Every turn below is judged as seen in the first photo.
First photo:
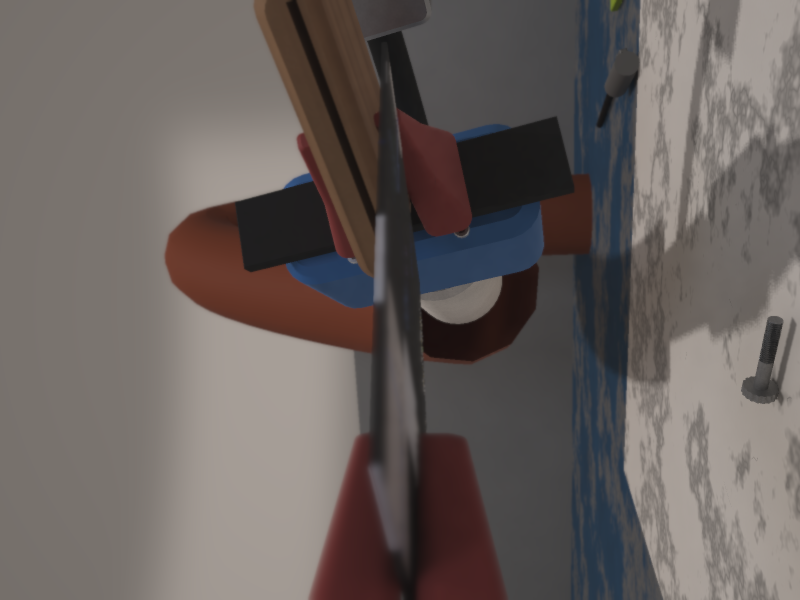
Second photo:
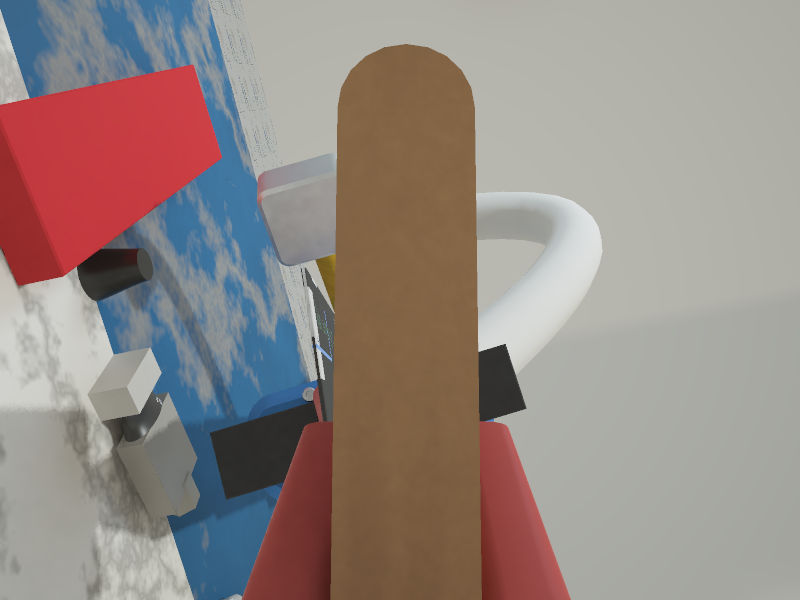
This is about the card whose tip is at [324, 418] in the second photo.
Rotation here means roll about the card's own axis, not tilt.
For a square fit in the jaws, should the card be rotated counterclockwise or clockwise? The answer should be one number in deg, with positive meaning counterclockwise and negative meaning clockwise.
-7
